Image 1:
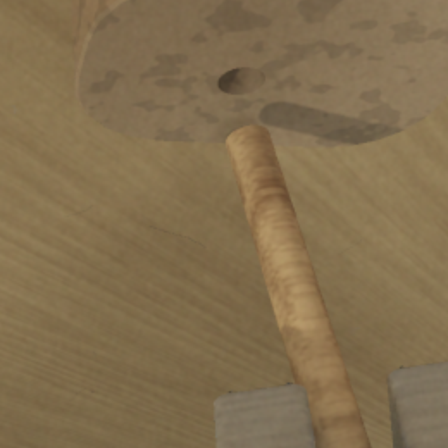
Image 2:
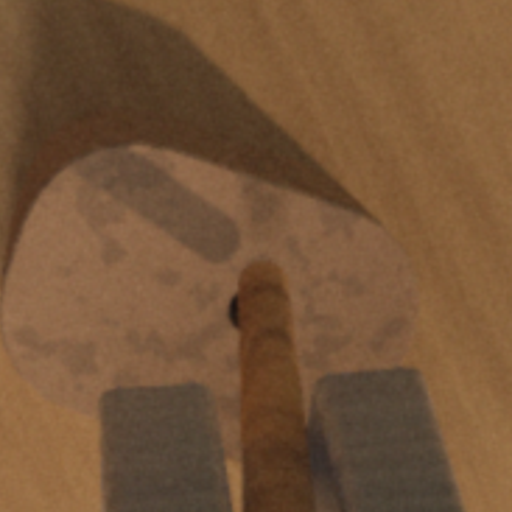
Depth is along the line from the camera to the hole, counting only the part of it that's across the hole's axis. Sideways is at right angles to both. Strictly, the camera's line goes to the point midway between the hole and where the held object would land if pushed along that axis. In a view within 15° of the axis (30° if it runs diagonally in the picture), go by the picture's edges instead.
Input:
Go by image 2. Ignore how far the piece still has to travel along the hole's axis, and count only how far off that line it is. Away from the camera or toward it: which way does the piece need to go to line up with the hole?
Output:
away
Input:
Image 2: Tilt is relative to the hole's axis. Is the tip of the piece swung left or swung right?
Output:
It's swung right.
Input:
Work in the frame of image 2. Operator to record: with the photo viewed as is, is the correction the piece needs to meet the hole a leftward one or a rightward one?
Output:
Leftward
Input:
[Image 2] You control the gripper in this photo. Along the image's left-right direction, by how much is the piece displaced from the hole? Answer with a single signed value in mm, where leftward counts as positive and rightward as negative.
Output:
-1.9 mm
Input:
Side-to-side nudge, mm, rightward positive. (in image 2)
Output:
-1.9 mm
